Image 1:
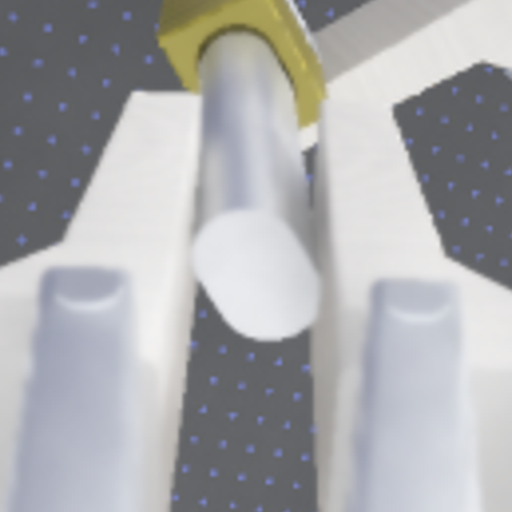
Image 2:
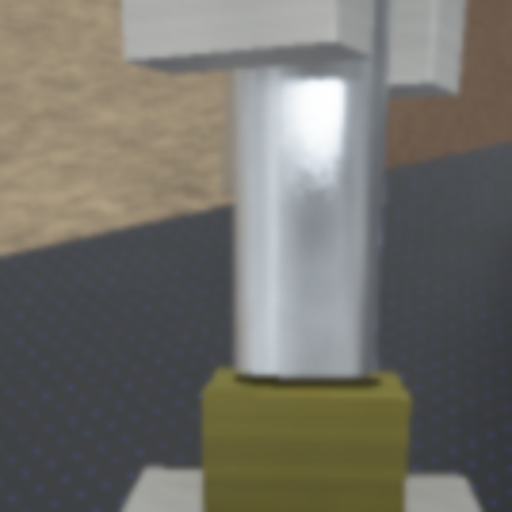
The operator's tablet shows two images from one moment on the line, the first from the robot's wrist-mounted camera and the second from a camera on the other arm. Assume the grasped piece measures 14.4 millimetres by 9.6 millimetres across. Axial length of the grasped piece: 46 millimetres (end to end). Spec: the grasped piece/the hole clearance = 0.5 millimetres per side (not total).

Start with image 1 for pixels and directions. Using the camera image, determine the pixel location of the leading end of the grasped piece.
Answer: [247, 84]

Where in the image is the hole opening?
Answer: [246, 79]

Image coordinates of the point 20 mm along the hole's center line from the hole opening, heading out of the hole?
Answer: [249, 145]

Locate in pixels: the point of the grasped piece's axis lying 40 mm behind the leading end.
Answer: [256, 242]

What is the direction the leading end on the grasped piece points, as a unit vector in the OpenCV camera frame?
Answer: [-0.06, -0.45, 0.89]

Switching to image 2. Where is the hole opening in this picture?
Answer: [307, 380]

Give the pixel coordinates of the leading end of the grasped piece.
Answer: [305, 369]

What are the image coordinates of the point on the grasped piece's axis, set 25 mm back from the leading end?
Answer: [311, 104]

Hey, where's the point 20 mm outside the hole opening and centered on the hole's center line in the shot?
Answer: [312, 172]

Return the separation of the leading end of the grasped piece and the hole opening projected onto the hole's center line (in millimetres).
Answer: 1.1 mm

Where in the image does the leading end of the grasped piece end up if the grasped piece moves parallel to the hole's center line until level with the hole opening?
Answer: [304, 380]

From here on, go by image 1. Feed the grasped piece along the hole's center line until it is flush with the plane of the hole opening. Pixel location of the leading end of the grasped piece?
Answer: [247, 80]

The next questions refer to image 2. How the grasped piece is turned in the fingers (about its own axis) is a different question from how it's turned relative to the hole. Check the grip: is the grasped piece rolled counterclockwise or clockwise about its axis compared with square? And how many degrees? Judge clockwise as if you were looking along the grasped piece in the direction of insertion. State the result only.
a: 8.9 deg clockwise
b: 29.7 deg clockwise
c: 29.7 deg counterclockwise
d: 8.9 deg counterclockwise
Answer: c
